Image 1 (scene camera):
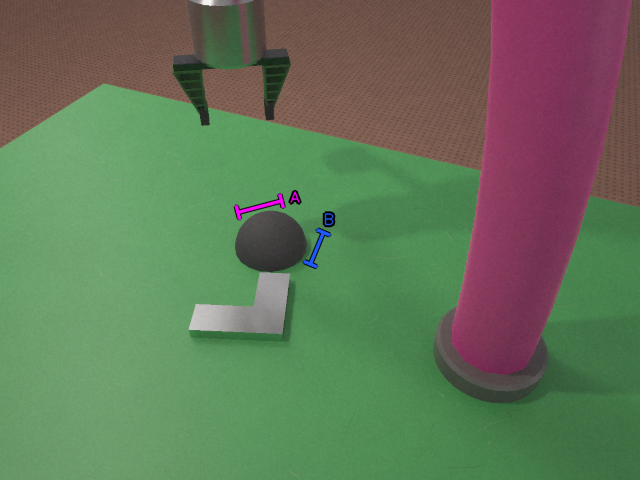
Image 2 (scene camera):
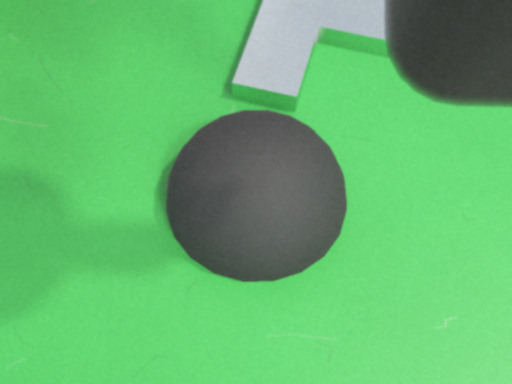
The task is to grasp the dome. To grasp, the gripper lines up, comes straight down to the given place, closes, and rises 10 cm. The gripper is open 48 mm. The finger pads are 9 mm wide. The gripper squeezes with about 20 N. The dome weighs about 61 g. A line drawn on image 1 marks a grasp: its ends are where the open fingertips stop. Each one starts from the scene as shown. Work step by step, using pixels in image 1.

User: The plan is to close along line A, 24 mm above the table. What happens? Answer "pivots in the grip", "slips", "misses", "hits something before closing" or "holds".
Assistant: Open fingertips: (237, 212) and (281, 200)
Way in: clear.
Between the pads: nothing. They close 5 mm to the side of it.
Answer: misses

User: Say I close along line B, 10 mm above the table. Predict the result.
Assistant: Open fingertips: (310, 264) and (323, 232)
Way in: clear.
Between the pads: nothing. They close 9 mm to the side of it.
Answer: The fingers miss it, and close on air.
